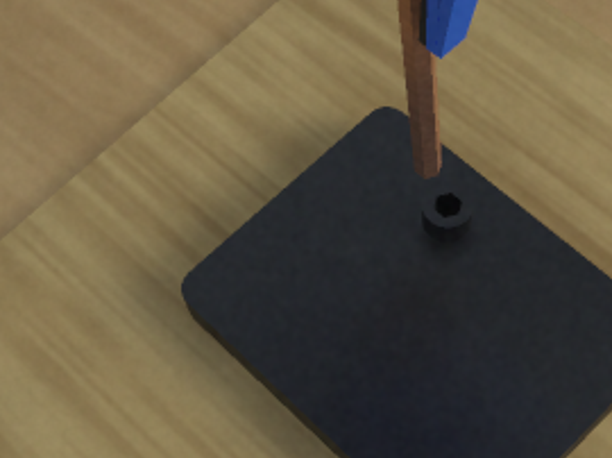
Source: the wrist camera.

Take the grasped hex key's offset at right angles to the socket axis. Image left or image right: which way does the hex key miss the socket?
Image left

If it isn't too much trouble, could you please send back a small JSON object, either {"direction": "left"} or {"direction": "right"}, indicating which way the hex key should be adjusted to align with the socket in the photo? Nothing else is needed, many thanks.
{"direction": "right"}

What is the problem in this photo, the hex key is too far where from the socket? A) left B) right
A

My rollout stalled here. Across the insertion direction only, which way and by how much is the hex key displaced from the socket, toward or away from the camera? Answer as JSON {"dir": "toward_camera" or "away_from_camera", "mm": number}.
{"dir": "toward_camera", "mm": 1.5}

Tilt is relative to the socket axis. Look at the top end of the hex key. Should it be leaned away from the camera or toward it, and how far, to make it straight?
Away from the camera, 3.2 degrees

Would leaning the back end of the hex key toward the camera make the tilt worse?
Yes

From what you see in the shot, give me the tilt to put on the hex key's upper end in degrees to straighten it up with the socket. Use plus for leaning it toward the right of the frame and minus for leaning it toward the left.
3.0°

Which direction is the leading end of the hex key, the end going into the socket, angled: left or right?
right

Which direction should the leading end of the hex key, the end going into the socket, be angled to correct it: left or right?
left
